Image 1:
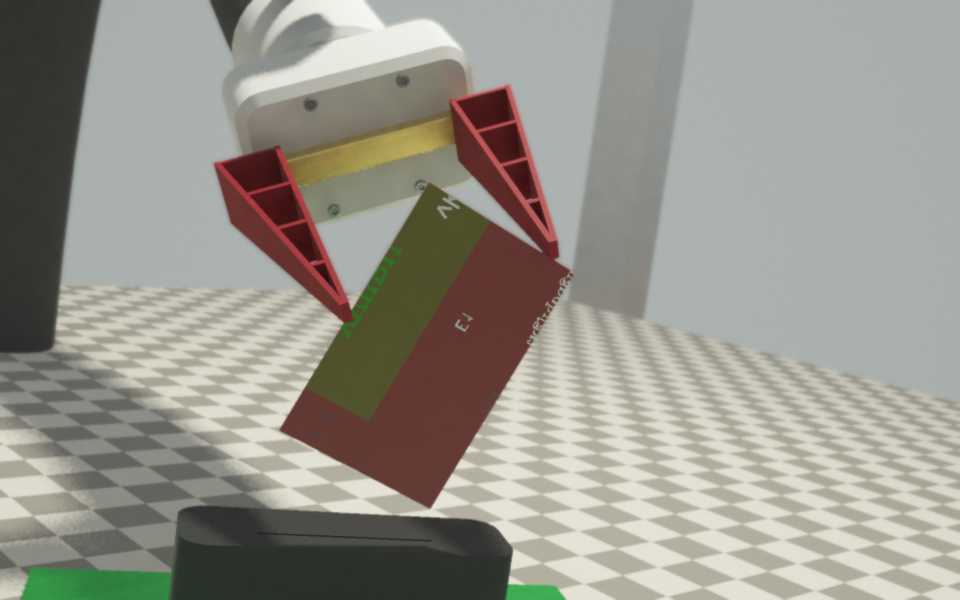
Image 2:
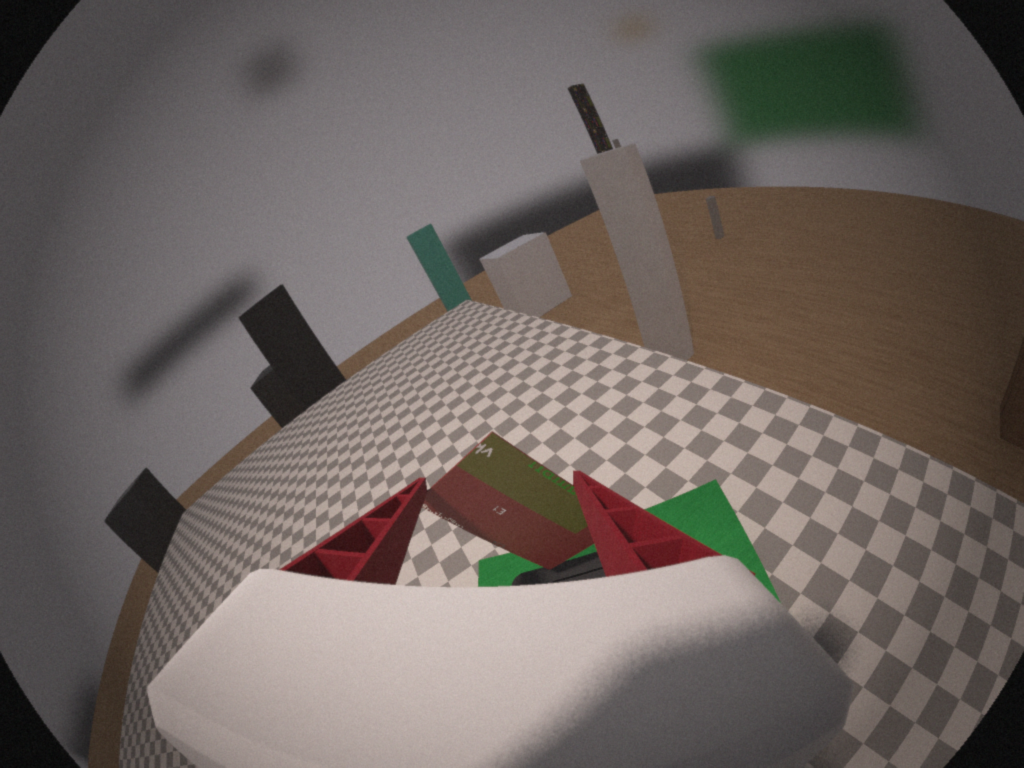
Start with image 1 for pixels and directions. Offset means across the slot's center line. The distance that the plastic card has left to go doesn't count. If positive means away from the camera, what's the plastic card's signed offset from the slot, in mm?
-2.8 mm
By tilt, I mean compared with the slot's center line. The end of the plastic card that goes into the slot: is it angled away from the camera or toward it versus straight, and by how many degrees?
Toward the camera, 3°
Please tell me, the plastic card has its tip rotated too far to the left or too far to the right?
Too far to the left.
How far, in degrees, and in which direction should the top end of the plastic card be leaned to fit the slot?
24° to the left
